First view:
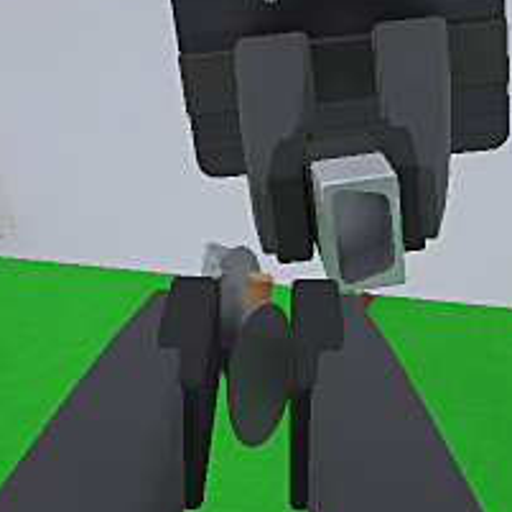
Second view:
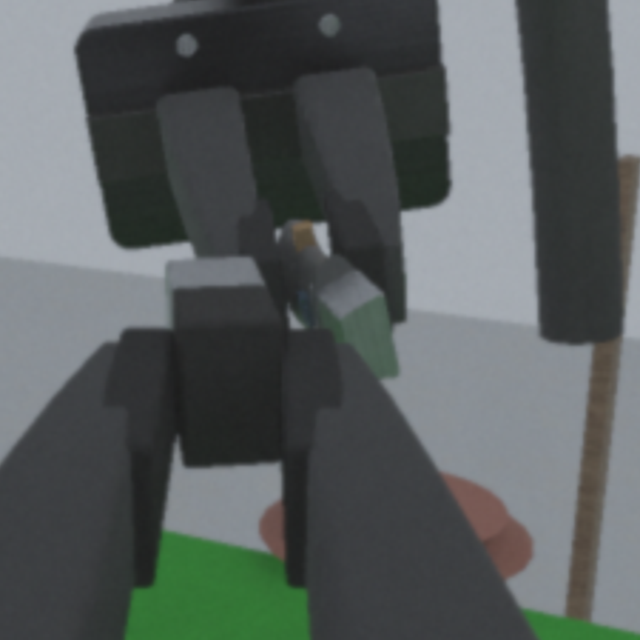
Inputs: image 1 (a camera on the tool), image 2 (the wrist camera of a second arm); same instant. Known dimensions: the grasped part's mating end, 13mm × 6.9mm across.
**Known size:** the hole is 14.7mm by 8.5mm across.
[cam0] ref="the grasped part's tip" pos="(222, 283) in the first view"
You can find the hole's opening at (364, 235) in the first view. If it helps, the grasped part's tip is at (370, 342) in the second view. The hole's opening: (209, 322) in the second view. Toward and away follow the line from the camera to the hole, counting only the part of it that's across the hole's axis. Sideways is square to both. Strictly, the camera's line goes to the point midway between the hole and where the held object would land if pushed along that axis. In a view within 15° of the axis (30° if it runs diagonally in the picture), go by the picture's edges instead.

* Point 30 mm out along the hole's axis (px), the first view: (405, 318)
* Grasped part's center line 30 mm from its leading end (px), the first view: (260, 374)
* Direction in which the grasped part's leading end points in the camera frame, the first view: [-0.22, -0.37, 0.90]
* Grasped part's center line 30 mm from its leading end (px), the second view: (305, 277)
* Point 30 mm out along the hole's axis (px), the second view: (189, 255)
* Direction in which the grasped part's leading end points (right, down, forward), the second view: [0.27, 0.32, -0.91]
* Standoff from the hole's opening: 0.5 mm
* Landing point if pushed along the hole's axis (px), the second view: (371, 344)
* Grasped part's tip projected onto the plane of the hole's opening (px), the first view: (222, 282)
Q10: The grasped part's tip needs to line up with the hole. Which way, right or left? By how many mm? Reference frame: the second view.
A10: Left, 17.8 mm
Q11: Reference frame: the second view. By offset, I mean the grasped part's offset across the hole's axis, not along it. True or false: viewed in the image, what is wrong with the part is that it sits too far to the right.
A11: True
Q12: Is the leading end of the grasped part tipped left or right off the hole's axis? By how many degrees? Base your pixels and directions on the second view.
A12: Right, 6°
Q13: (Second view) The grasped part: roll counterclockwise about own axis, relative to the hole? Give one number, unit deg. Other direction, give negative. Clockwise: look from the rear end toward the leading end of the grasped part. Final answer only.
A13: -14
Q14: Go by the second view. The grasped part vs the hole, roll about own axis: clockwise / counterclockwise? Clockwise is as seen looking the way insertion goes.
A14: Clockwise
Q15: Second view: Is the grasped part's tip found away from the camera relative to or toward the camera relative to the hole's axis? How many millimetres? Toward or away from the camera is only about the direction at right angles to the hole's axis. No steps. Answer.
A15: Away, 12.8 mm
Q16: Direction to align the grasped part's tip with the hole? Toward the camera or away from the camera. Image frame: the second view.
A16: Toward
